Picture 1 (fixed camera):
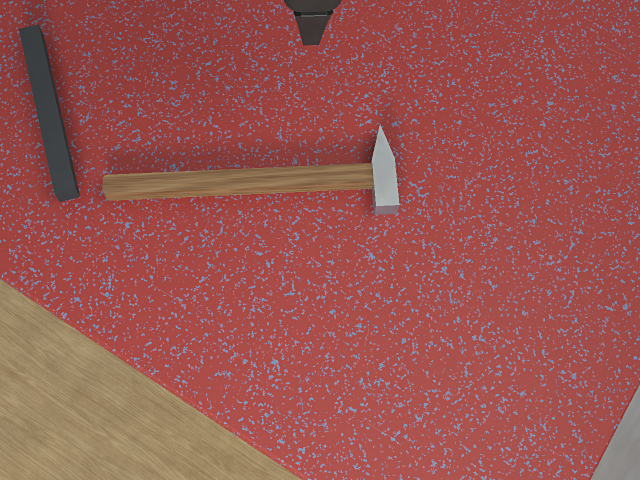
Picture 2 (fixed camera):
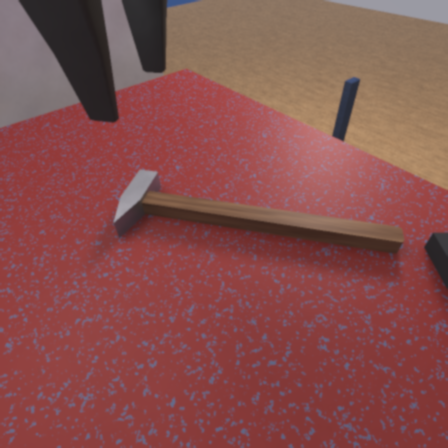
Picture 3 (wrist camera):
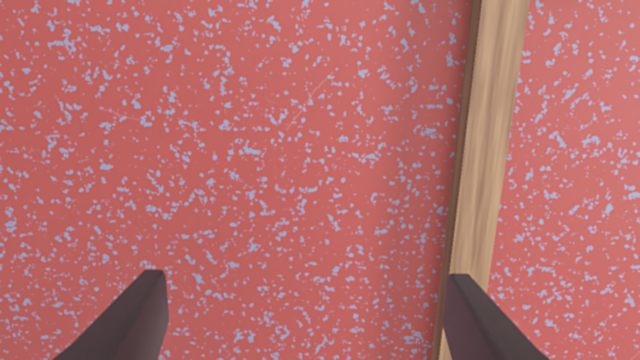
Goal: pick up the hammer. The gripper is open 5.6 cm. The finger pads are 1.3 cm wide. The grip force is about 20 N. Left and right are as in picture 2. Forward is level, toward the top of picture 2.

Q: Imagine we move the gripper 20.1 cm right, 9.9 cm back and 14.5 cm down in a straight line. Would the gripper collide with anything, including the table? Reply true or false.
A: false
